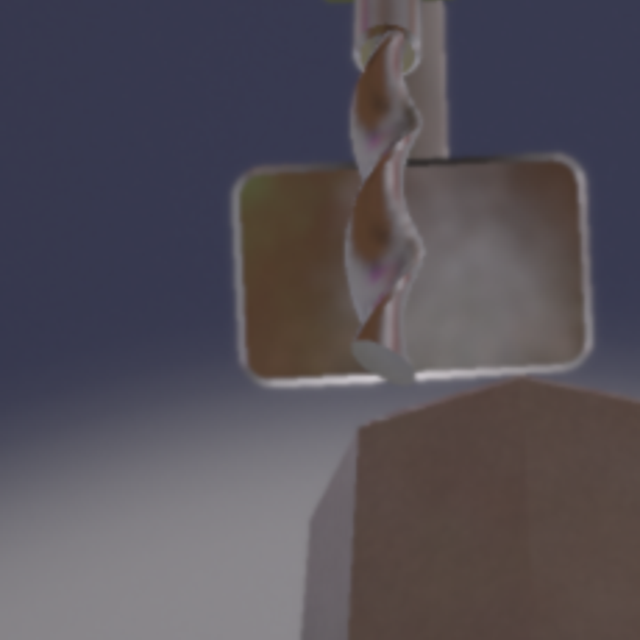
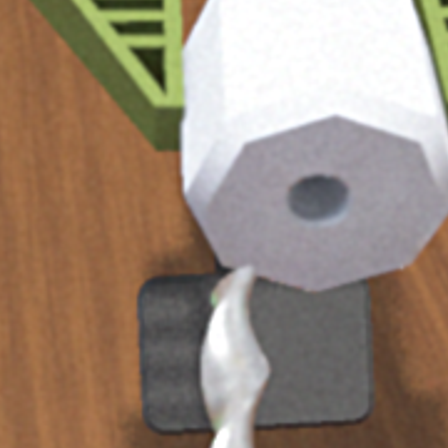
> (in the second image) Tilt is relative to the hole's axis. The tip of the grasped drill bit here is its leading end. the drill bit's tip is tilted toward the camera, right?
no

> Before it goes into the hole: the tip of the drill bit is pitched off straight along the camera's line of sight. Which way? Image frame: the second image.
Away from the lens

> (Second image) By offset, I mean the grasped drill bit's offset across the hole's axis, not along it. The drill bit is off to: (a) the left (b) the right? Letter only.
a

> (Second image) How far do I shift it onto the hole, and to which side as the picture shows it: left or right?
10 mm to the right

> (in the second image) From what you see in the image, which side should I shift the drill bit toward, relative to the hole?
The right

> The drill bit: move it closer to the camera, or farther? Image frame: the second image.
Closer

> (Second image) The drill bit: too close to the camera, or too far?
Too far
